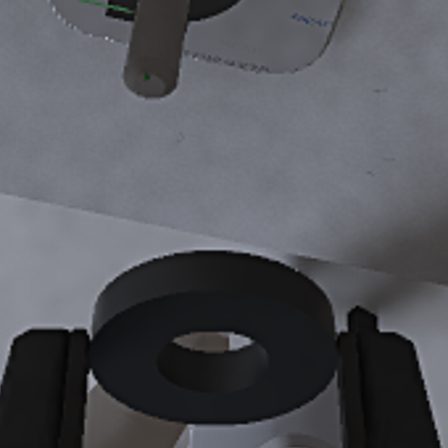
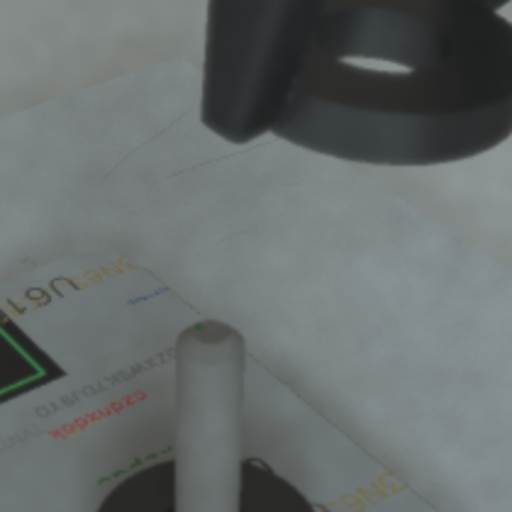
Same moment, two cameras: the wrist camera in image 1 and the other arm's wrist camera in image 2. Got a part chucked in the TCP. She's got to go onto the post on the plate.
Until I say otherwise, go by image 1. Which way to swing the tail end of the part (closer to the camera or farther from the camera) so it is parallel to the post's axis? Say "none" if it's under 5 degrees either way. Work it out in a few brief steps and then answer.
Leading end at (213, 321)
10 mm back along its center line: (212, 398)
If it were straight, that would be at (207, 395)
The difference has a component of 2.7 px farther from the camera
At about 4.96 px/mm, that's 2.7 / 4.96 = 0.5 mm
Its tail end leans asin(0.5 / 10) = 3° that way, so its leading end points closer to the camera
Final answer: none
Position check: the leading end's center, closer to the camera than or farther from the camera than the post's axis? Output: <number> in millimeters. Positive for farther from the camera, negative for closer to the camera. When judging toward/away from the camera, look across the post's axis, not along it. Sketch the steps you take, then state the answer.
Image 1: leading end at (213, 321), post at (149, 86)
Image 2: leading end at (371, 89), post at (210, 331)
Let g be the gap along the axis, d the offset away from image 1's camera, and s the offset to the right in image 1
s ≈ 12.2 mm
In image 1 it looks 27.1 mm out along the axis: 0.68 g + 0.73 d - 0.04 s = 27.1
In image 2 it looks 24.7 mm out along the axis: 0.79 g - 0.44 d + 0.43 s = 24.7
Solving: g = 30.1 mm, d = 9.8 mm
Final answer: 9.8
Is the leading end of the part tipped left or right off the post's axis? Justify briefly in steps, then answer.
Leading end at (213, 321)
10 mm back along its center line: (212, 398)
If it were straight, that would be at (207, 395)
The difference has a component of 5.8 px right
At about 8.62 px/mm, that's 5.8 / 8.62 = 0.7 mm
Its tail end leans asin(0.7 / 10) = 4° that way, so its leading end points left
Final answer: left
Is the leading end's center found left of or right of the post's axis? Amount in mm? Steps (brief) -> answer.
Leading end at (213, 321), post at (149, 86)
Gap along the axis ≈ 30.2 mm
Pushed straight on, it lands at (227, 145)
Its miss has a component of 84.6 px right
Scale that way ≈ 6.93 px/mm
Offset = 84.6 / 6.93 = 12.2 mm
Final answer: 12.2 mm right
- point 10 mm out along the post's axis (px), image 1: (140, 136)
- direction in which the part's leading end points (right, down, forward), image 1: [0.01, -0.63, 0.78]
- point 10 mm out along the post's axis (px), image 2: (212, 260)
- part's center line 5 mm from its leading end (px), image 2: (379, 43)
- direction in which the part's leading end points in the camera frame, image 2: [-0.05, 0.77, 0.63]
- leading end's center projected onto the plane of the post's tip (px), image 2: (348, 326)
